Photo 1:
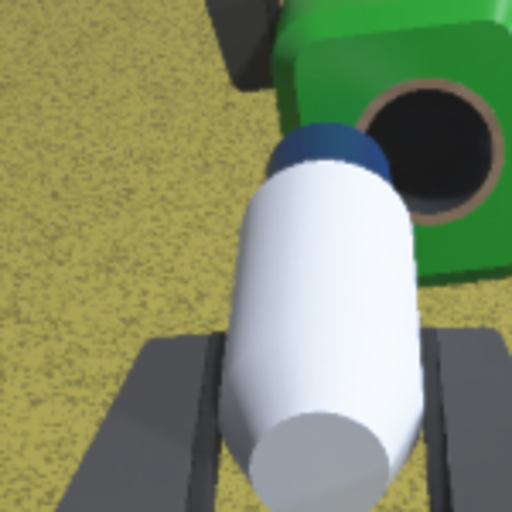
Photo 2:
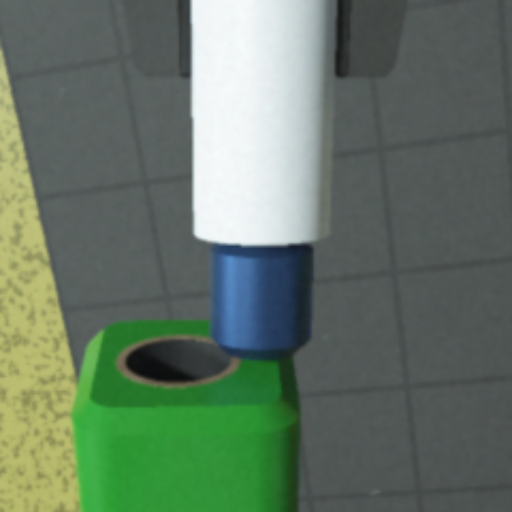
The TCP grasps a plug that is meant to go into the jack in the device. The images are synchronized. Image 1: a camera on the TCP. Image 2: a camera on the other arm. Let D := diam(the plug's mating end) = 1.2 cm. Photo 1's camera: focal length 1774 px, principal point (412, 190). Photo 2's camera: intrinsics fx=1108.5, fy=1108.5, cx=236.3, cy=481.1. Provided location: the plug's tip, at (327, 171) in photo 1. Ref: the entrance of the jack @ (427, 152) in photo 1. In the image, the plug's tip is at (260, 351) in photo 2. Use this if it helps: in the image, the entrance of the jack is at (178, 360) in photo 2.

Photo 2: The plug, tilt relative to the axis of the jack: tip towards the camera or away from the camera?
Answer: towards

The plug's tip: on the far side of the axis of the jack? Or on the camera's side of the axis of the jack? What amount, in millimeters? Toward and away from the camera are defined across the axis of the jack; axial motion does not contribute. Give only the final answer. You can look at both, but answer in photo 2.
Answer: 0 mm

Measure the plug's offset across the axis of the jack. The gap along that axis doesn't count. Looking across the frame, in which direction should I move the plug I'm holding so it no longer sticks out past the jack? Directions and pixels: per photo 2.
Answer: To the left.

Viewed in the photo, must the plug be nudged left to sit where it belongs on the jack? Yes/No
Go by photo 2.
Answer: Yes

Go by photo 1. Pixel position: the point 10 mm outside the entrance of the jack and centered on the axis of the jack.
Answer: (431, 182)

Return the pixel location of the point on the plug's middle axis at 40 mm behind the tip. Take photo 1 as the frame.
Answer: (321, 397)

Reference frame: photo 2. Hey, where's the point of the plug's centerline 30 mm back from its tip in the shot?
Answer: (263, 85)

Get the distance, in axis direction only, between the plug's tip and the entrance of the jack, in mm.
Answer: 1 mm

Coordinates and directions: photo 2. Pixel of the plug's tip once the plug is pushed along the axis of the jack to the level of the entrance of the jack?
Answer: (260, 357)

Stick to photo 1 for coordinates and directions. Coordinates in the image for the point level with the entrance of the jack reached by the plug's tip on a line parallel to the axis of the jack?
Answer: (327, 168)

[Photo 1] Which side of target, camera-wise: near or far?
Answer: Far.

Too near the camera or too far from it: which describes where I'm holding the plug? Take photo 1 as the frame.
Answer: Too far from it.
